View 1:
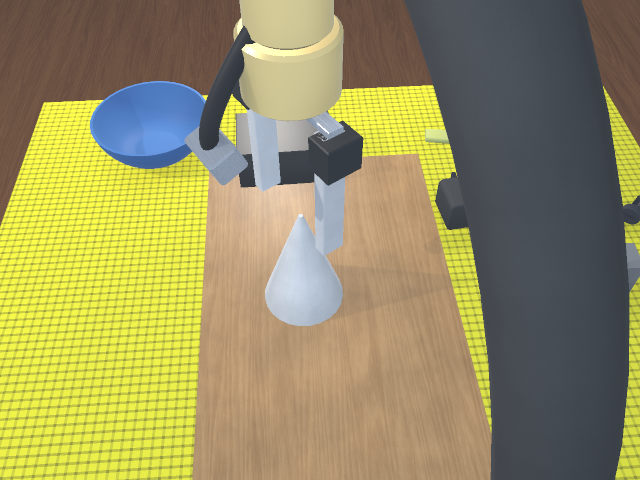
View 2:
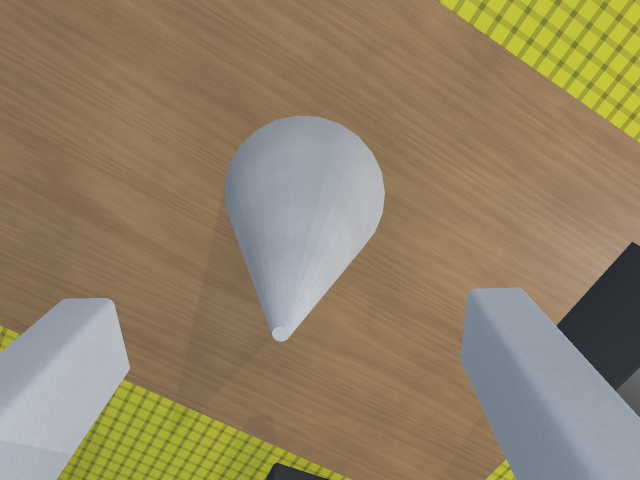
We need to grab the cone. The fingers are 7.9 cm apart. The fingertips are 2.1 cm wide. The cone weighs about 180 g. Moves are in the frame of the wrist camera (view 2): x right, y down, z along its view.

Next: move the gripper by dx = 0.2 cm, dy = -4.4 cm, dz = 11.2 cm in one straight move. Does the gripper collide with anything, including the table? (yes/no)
yes

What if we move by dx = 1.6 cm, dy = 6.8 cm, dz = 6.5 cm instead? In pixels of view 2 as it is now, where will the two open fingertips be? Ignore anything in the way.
(243, 473) and (448, 470)

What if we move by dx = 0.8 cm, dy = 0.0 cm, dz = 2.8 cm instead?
(194, 314) and (459, 308)

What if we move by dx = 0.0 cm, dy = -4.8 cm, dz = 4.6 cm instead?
(186, 166) and (416, 158)

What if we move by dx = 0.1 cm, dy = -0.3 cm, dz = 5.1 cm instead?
(193, 295) and (416, 289)
